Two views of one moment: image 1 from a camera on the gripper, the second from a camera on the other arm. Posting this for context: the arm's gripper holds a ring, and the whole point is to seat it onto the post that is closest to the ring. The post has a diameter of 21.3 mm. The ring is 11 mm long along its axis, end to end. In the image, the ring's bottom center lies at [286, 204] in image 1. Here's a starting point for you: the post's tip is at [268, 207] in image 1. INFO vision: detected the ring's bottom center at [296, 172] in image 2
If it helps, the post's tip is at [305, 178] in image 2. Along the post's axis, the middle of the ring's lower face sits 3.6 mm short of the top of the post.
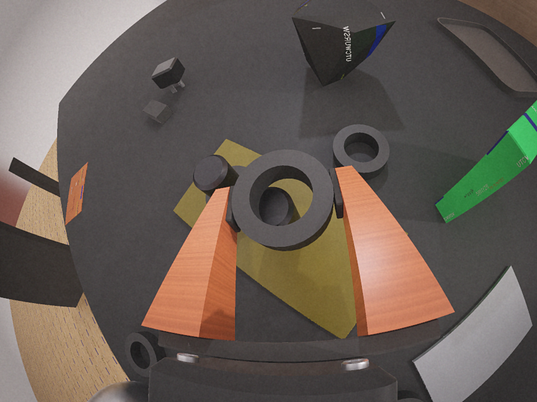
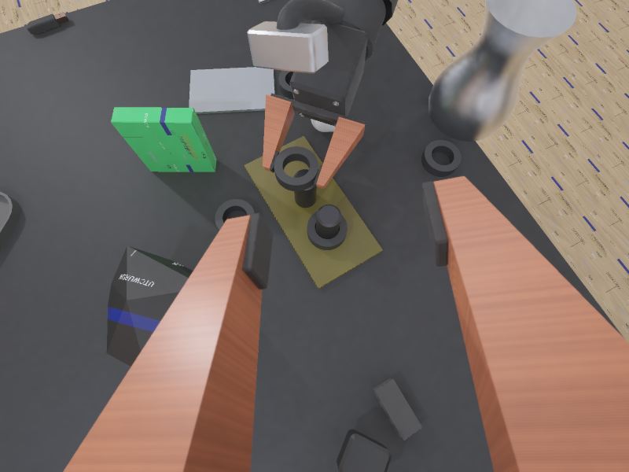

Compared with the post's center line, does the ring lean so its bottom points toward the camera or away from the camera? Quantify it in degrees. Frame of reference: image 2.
0 deg

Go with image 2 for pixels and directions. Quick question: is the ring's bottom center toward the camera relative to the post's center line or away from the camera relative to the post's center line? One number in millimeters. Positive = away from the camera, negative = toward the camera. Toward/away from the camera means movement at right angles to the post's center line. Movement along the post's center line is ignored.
4

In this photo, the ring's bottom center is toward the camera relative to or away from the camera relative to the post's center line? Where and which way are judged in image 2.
away
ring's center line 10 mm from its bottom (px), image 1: [281, 195]
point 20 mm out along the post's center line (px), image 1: [253, 189]
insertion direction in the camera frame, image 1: [0.27, 0.35, 0.90]
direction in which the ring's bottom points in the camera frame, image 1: [0.27, 0.35, 0.90]
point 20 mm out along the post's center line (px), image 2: [305, 166]
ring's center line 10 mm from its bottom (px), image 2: [296, 166]
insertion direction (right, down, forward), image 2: [-0.02, 0.34, 0.94]
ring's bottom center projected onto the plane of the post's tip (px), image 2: [296, 174]
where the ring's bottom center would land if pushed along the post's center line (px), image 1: [288, 207]
